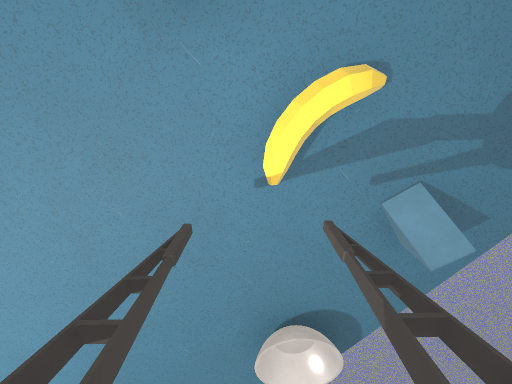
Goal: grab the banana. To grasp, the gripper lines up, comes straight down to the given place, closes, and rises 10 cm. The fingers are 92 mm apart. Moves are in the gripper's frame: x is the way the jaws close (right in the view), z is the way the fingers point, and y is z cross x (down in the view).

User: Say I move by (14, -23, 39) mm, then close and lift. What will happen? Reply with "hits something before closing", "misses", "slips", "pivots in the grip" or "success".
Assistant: slips

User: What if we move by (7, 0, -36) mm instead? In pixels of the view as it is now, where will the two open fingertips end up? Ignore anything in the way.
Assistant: (185, 264) and (358, 260)

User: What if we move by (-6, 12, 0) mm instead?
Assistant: (185, 242) and (312, 239)

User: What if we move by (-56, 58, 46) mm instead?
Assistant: (160, 253) and (248, 251)

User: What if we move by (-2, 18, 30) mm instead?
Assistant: (203, 226) and (307, 224)

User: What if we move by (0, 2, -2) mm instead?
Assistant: (192, 232) and (323, 229)

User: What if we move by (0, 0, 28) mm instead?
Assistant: (202, 210) and (312, 207)
